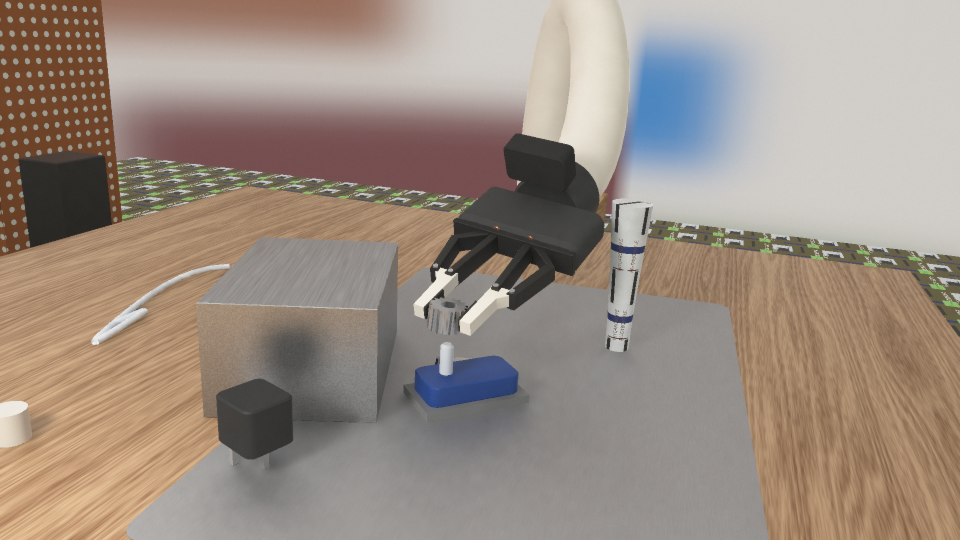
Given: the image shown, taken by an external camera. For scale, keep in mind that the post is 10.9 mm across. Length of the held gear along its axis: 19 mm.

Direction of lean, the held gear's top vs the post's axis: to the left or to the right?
Right

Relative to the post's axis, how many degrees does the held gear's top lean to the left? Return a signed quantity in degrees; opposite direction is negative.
-5

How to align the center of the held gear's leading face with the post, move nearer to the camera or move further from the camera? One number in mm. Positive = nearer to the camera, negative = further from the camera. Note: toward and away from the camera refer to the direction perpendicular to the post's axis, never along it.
-3.0

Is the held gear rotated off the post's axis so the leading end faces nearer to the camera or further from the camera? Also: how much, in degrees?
2° further

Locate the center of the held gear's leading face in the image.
[445, 327]

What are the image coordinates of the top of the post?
[447, 343]

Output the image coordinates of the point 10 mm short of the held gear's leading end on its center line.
[447, 315]

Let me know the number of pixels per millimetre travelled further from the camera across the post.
0.5

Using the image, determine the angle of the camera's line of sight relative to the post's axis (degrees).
66

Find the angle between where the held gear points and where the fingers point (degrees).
71

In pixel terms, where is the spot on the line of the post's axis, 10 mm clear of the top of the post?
[447, 332]

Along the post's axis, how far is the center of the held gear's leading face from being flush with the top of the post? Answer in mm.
15.6 mm

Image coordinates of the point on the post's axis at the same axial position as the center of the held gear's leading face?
[447, 325]

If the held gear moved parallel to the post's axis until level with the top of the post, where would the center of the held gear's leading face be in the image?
[445, 345]

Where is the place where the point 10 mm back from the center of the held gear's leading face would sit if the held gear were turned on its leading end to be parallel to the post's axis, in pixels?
[446, 315]
